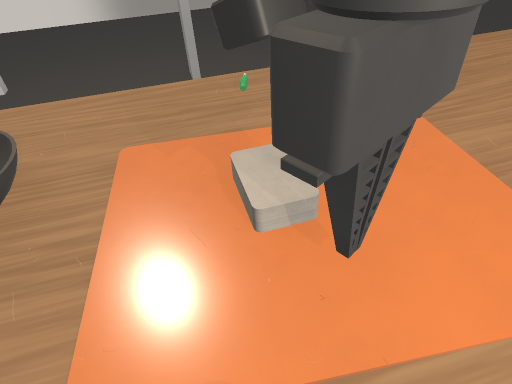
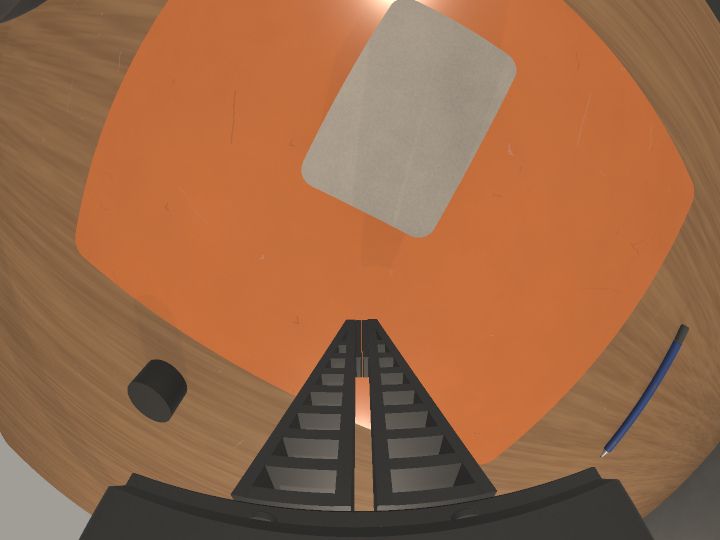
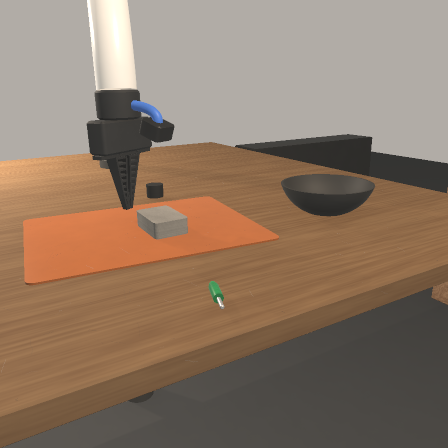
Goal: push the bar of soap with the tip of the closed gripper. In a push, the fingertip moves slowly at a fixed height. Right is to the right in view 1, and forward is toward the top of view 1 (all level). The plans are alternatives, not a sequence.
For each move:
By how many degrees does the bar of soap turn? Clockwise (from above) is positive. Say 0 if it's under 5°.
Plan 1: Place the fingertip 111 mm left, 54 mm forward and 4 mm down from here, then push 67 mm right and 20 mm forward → 0
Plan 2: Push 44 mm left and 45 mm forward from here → 8
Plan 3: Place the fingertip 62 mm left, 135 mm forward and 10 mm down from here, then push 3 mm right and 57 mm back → -28
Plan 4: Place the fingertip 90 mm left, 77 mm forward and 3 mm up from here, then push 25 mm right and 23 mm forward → 25
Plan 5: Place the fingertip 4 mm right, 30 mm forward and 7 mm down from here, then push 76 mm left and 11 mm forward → 43
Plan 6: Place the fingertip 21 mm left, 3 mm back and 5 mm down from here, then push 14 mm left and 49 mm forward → 0
